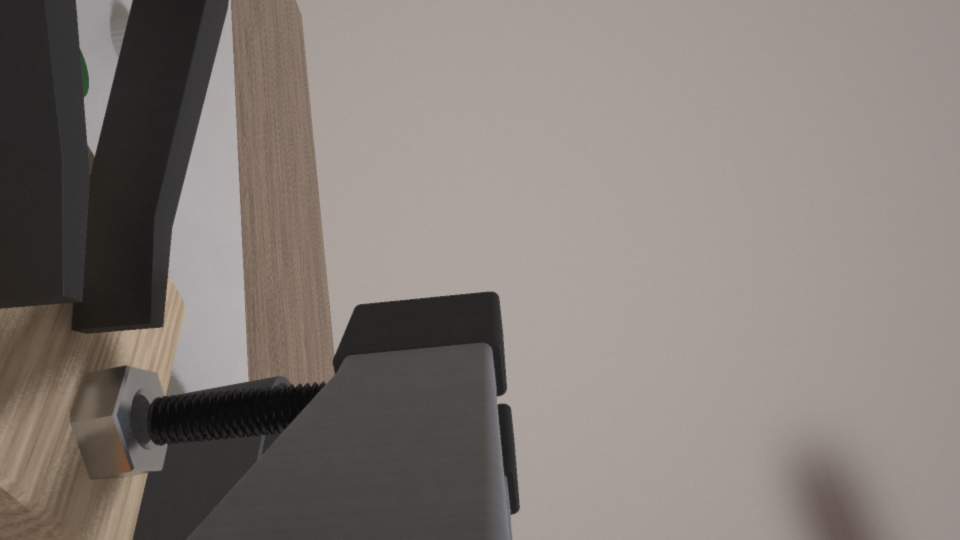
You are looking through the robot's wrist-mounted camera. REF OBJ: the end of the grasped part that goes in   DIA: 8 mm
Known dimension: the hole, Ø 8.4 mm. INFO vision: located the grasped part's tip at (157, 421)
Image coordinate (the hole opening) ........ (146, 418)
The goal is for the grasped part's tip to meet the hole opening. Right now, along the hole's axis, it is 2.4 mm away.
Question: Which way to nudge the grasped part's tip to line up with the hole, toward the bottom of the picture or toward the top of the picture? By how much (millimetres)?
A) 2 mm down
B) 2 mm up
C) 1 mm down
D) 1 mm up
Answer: D
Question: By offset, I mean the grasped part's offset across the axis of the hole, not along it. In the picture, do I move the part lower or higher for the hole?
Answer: Move it higher in the picture.
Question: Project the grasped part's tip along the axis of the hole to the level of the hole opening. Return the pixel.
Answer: (142, 423)
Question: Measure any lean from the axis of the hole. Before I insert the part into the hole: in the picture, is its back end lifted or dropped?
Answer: Dropped
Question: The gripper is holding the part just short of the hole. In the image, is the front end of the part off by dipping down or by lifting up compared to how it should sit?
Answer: up
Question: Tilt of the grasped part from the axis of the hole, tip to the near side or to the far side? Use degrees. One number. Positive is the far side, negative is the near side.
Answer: -1.2
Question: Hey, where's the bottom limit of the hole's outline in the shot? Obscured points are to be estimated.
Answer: (149, 444)
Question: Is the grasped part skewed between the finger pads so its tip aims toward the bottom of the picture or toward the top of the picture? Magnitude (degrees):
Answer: Up, 2.0°
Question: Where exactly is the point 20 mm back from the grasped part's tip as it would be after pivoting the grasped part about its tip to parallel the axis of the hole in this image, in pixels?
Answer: (279, 398)
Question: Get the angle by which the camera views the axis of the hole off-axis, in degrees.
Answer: 63.9°
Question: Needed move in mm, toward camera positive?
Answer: -2 mm
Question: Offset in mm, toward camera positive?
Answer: 2 mm
